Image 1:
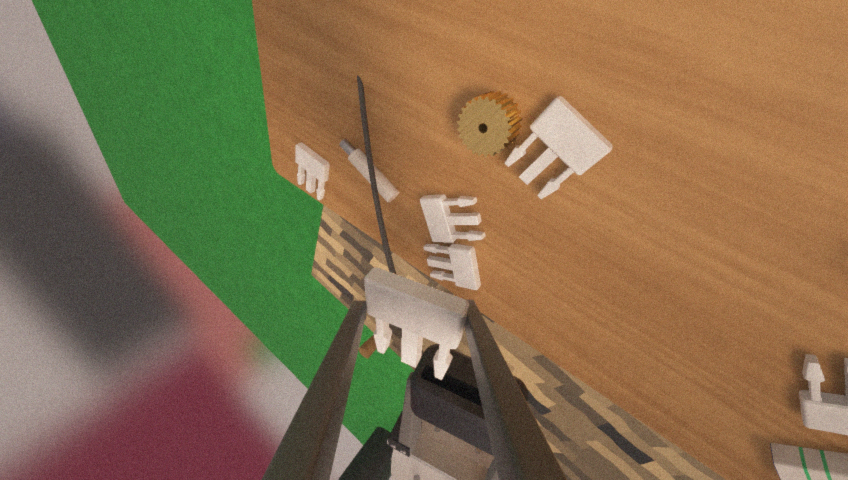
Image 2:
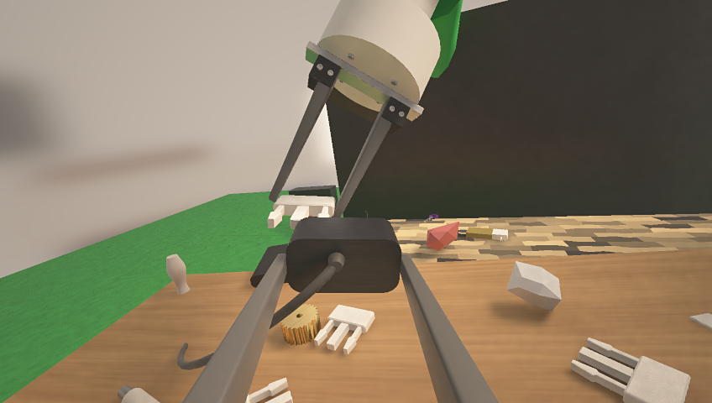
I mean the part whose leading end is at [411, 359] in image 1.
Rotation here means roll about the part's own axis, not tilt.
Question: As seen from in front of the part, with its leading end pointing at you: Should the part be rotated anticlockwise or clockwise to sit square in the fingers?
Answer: clockwise

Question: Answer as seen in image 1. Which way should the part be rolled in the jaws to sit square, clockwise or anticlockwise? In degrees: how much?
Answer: anticlockwise, 25 degrees

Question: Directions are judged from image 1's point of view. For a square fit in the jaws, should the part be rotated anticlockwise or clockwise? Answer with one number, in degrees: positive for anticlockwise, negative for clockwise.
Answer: +25

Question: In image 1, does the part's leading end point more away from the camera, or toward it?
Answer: away

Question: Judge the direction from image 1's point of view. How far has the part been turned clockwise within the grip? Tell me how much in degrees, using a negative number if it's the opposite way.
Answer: +25
